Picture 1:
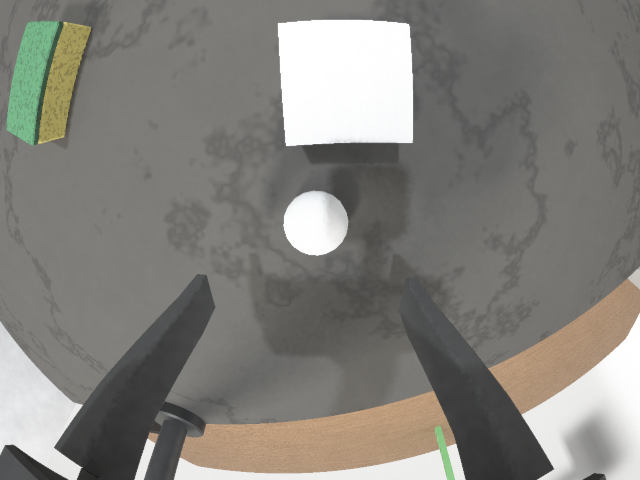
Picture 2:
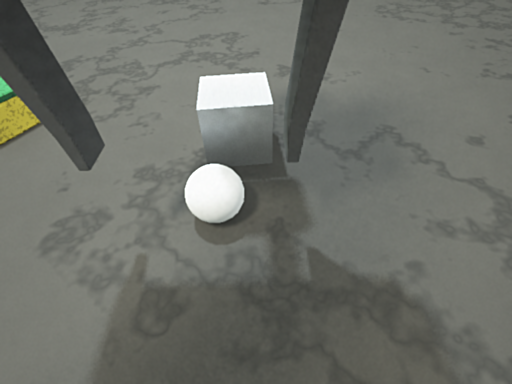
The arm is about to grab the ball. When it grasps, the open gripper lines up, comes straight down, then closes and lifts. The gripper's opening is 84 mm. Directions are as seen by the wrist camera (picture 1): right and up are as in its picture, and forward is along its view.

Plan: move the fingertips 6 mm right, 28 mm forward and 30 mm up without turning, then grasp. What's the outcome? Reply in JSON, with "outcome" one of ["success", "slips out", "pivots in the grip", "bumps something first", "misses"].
{"outcome": "success"}

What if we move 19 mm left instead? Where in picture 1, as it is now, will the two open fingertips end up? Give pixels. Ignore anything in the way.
(176, 289) and (359, 297)

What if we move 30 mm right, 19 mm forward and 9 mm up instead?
(283, 269) and (444, 268)

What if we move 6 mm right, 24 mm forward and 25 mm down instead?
(242, 328) and (397, 329)

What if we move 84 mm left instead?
(89, 280) and (211, 294)

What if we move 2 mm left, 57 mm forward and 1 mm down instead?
(243, 277) and (372, 279)
